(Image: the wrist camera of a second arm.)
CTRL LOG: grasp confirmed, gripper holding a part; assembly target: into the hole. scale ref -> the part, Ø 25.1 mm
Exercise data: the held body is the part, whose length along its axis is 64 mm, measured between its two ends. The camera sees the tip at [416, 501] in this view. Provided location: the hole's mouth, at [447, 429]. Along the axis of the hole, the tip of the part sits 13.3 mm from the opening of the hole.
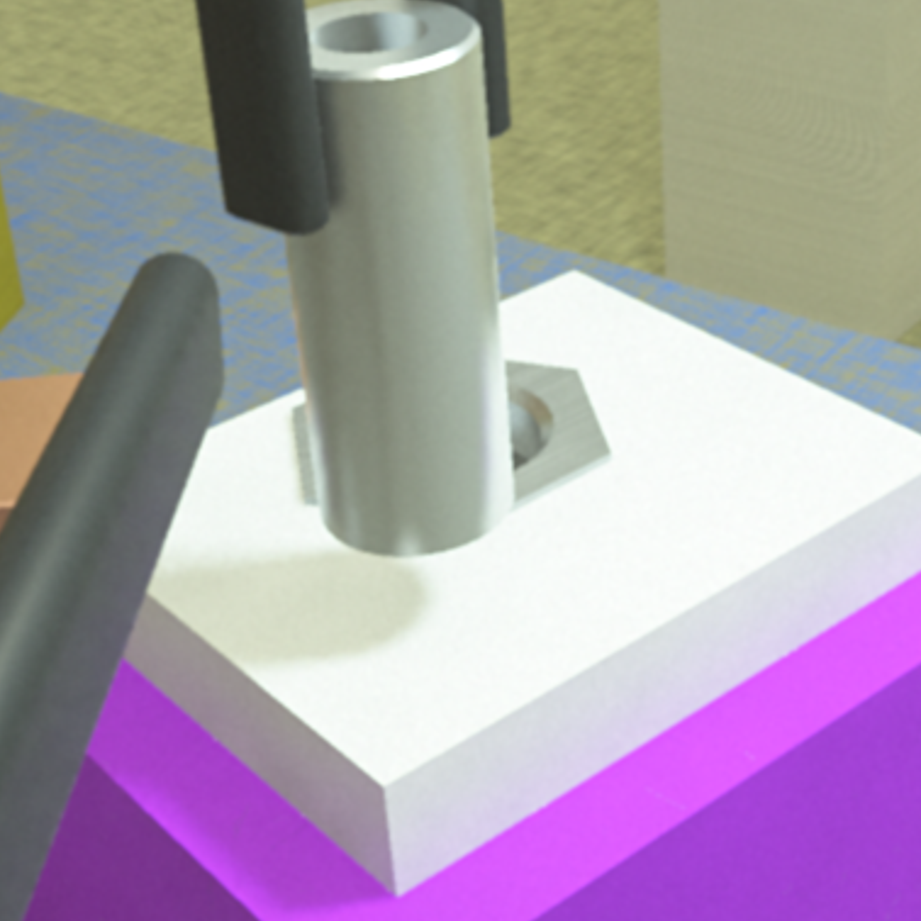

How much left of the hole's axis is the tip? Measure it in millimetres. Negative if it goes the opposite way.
5.2
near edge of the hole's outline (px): [453, 479]
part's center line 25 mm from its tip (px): [399, 331]
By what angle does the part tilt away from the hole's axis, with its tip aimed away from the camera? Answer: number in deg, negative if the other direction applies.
0.0
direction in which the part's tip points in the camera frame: [0.05, 0.87, 0.49]
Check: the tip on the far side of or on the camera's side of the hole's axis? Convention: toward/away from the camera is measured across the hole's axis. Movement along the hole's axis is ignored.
camera's side
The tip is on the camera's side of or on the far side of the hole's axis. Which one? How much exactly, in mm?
39.3 mm to the camera's side
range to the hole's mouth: 30.1 cm
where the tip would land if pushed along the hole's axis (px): [425, 585]
